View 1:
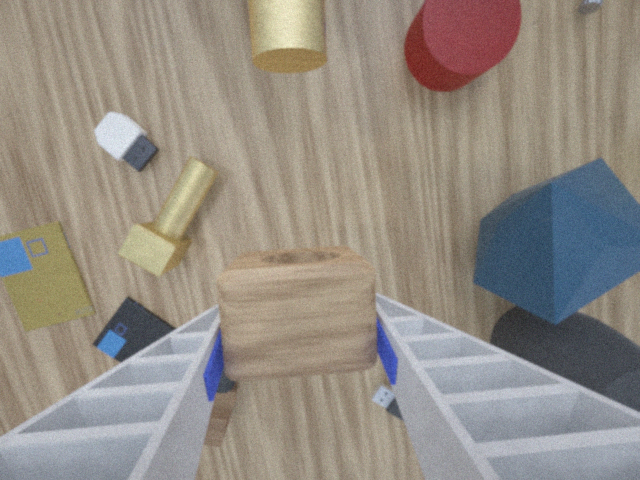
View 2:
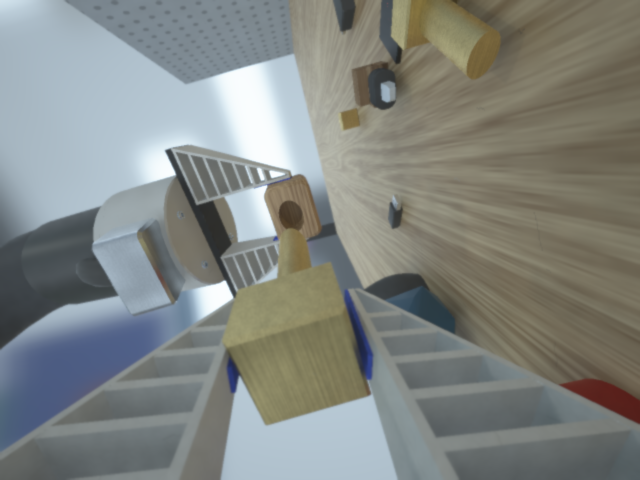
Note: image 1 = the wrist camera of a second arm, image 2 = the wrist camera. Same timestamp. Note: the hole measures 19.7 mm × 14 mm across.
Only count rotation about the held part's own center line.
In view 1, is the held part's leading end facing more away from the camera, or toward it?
toward

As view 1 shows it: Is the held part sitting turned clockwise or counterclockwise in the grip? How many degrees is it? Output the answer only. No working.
clockwise, 14°

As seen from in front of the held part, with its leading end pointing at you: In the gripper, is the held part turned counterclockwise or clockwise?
clockwise
